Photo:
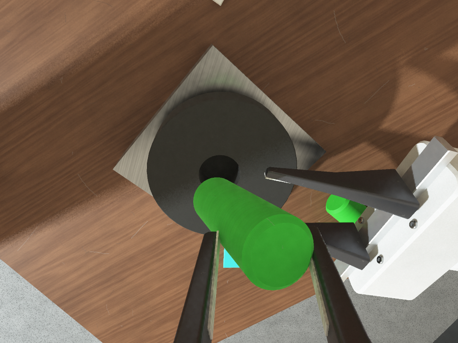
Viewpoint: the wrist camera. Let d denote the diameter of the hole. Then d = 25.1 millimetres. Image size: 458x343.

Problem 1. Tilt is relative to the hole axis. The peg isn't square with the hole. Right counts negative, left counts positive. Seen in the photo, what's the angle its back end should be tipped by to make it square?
14°
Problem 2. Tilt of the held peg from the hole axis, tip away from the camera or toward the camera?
Away
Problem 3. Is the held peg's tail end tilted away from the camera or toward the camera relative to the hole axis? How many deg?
15° toward
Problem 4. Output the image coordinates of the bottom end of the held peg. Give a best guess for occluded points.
[215, 199]
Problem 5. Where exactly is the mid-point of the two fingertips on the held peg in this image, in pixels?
[260, 232]
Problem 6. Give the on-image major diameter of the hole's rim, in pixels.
42
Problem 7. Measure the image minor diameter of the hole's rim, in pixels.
38
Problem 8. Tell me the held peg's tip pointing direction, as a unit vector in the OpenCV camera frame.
[-0.30, -0.13, 0.94]
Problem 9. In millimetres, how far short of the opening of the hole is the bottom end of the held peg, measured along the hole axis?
30.9 mm
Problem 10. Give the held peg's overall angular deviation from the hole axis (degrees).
21
